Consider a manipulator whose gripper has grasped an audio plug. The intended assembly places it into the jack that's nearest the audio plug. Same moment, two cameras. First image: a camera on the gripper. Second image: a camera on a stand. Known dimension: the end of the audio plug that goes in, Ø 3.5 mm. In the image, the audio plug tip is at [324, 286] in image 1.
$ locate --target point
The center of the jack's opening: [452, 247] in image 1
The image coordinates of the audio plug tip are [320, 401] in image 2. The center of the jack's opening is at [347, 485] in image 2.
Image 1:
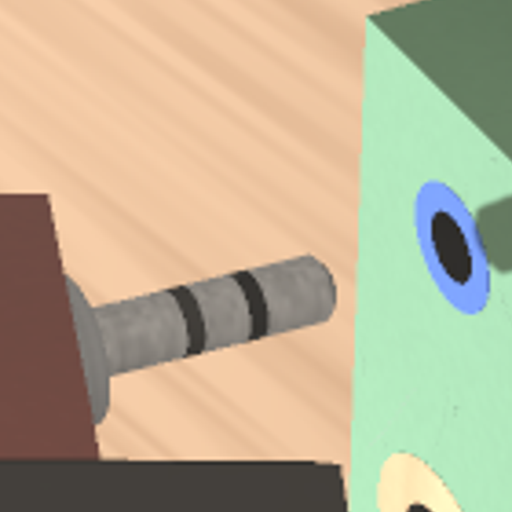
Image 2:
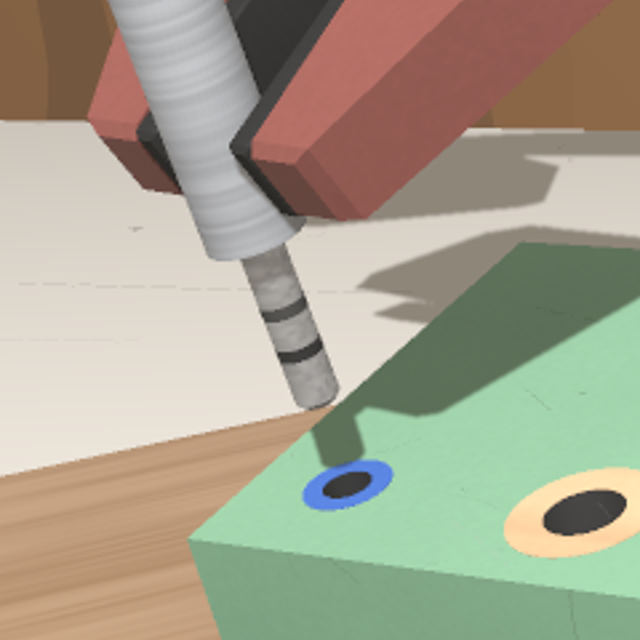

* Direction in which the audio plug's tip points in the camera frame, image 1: [0.94, -0.18, 0.29]
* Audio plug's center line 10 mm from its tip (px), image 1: [147, 330]
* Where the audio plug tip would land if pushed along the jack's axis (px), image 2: [347, 485]
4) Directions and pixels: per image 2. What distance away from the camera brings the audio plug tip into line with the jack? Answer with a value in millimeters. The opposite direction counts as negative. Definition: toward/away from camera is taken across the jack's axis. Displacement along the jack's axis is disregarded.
0.1
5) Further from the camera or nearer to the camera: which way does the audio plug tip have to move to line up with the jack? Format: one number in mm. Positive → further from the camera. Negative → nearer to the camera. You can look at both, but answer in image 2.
0.1
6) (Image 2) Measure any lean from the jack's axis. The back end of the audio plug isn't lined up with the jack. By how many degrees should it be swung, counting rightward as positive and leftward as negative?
+3°
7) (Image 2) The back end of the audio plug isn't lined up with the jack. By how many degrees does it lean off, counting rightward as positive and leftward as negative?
-3°
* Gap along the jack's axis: 7.3 mm
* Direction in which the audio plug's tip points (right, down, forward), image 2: [0.34, 0.88, 0.34]
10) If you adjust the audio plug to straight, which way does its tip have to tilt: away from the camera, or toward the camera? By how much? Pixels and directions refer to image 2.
Away from the camera, 3 degrees
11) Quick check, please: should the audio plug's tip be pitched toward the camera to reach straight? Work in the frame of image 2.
No
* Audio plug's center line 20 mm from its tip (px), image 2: [228, 162]
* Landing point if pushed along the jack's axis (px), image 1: [451, 246]
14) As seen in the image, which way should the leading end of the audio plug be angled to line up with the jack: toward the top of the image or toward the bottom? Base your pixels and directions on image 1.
top
